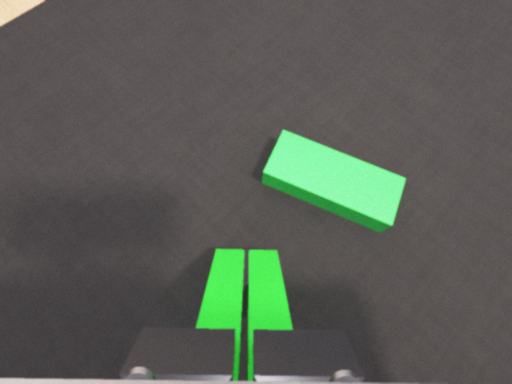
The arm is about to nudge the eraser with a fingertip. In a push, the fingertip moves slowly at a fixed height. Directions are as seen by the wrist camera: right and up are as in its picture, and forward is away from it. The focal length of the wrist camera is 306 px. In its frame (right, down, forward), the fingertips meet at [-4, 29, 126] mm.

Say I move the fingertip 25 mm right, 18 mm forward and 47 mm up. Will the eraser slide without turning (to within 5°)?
No

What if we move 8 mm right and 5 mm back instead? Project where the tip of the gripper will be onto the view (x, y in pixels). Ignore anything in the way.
[265, 266]
